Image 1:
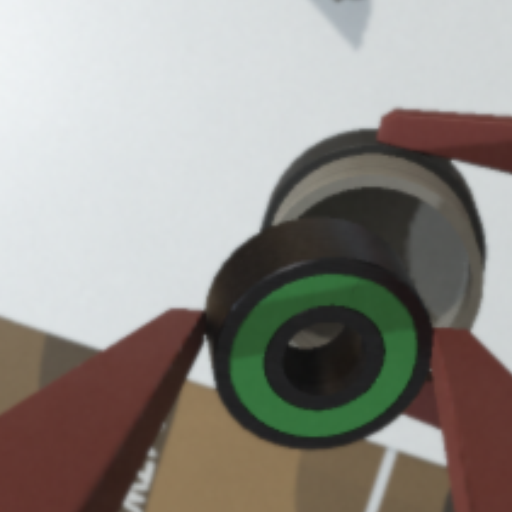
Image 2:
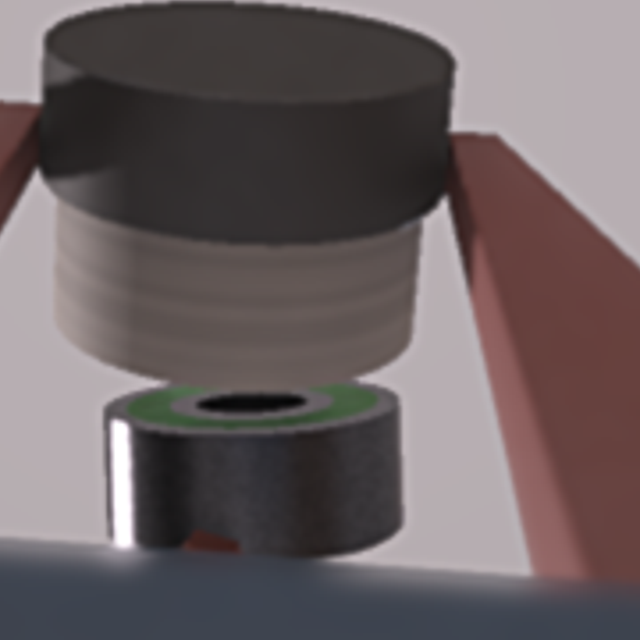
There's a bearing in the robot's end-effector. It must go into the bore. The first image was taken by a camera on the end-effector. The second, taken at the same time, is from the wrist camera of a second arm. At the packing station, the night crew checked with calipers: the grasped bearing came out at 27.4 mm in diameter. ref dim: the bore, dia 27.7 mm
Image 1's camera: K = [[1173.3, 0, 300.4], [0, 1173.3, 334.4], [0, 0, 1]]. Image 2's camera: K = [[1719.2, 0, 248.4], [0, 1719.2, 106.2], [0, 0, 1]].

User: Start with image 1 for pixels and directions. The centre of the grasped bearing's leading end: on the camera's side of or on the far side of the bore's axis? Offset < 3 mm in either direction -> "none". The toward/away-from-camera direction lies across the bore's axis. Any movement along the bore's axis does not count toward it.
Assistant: none

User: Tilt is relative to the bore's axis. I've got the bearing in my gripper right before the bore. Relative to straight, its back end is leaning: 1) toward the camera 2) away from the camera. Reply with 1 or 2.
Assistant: 2

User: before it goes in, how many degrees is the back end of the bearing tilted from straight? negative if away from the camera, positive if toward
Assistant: -8.6°

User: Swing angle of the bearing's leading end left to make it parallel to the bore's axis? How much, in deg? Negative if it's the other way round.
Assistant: -12.7

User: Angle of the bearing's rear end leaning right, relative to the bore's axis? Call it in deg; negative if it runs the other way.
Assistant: +12.7
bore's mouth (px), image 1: [371, 284]
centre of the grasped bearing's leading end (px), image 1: [309, 313]
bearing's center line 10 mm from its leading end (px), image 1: [322, 353]
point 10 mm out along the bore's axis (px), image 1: [371, 309]
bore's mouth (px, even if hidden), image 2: [233, 314]
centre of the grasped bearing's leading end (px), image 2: [251, 402]
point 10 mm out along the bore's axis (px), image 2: [227, 420]
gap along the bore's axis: 12 mm
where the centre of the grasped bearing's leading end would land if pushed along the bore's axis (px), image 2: [259, 283]
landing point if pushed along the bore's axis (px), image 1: [313, 284]

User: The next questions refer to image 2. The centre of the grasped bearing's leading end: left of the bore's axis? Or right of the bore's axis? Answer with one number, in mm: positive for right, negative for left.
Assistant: +2

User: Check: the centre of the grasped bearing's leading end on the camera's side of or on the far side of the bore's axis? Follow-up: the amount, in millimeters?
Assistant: 8 mm to the far side

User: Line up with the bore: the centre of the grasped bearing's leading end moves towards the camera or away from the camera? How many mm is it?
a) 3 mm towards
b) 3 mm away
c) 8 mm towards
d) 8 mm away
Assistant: c
